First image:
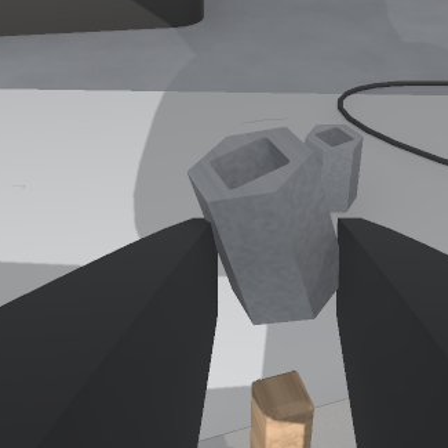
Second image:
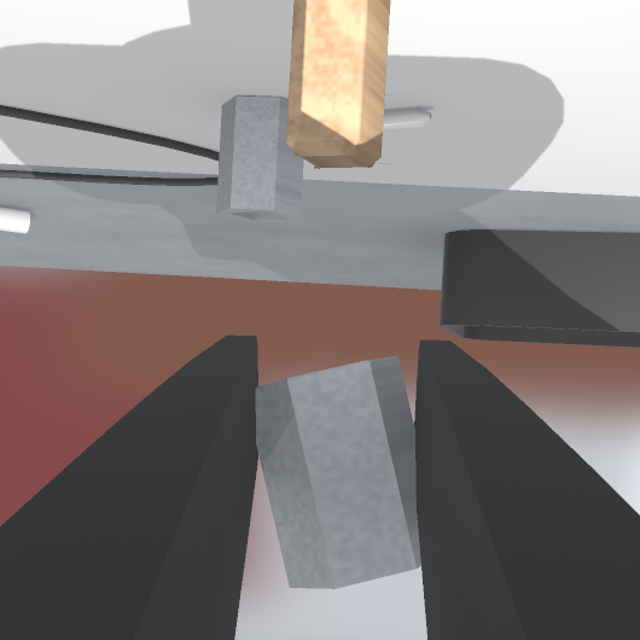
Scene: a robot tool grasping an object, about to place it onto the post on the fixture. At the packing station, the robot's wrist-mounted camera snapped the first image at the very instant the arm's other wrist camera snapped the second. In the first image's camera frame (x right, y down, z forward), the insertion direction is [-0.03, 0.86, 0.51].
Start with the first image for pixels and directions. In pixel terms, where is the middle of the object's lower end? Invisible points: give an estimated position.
(288, 284)
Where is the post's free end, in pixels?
(282, 389)
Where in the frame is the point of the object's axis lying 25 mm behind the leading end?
(249, 163)
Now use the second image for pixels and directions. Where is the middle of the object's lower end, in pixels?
(321, 372)
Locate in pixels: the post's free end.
(333, 161)
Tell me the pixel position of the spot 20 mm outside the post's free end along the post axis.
(324, 323)
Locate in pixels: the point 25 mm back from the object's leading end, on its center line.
(366, 567)
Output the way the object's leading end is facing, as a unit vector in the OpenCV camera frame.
[-0.22, -0.97, -0.03]
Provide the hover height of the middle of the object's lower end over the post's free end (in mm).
26.1 mm
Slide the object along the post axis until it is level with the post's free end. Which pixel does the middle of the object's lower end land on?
(333, 161)
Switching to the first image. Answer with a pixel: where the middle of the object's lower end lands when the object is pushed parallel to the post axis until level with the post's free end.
(282, 390)
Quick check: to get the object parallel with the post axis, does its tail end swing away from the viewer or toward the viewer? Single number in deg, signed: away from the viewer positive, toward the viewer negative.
2
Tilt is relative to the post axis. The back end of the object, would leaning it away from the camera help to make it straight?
Yes
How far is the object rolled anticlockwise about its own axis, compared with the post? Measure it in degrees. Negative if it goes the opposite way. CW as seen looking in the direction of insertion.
4
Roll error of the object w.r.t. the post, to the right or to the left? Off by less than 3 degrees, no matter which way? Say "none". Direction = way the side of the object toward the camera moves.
right
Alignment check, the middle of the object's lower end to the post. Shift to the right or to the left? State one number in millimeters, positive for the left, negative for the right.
0.0
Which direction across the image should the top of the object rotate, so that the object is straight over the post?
Right
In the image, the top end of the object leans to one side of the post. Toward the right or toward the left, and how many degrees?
Toward the left, 16°
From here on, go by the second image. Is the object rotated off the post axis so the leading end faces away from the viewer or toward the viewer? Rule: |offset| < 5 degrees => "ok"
ok
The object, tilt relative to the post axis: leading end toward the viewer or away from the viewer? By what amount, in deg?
away, 1 degree
